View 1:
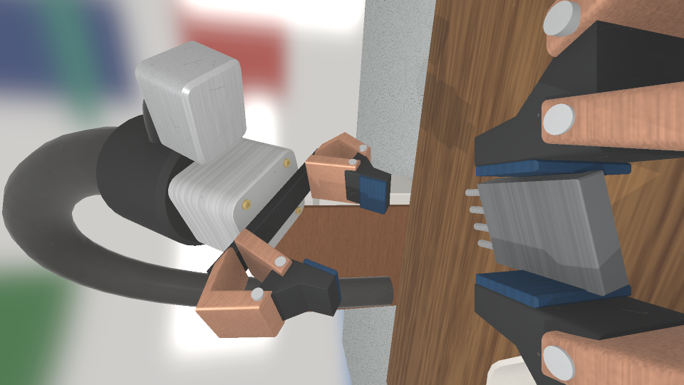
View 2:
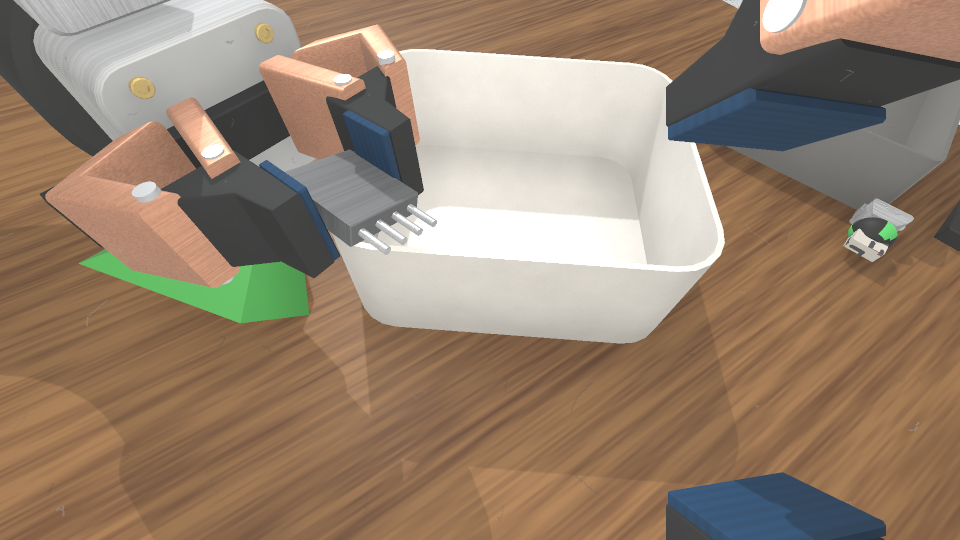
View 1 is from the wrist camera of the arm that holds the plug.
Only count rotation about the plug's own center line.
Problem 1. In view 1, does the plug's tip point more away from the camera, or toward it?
away
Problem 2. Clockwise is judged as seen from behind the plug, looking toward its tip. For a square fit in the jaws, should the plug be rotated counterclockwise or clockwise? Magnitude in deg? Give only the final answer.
clockwise, 16°
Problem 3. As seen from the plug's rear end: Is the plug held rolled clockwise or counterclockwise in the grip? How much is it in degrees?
counterclockwise, 16°
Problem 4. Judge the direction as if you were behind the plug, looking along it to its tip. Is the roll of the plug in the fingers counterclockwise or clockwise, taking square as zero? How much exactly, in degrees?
counterclockwise, 16°
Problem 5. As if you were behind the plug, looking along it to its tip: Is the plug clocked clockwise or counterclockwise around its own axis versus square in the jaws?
counterclockwise
